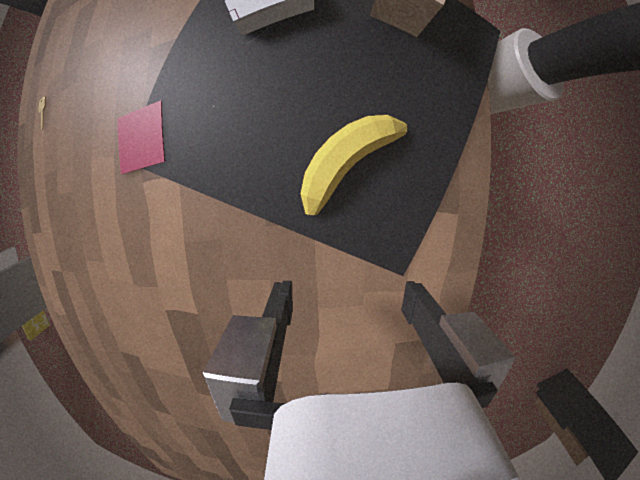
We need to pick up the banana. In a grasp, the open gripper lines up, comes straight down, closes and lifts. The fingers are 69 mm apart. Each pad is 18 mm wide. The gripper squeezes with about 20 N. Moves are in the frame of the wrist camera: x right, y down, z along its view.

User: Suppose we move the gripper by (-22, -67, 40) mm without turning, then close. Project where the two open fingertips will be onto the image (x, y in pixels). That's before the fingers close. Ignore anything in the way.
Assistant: (270, 196) and (359, 198)

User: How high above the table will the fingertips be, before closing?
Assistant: 21 mm

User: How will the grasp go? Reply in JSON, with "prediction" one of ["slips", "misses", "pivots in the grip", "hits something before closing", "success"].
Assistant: {"prediction": "slips"}
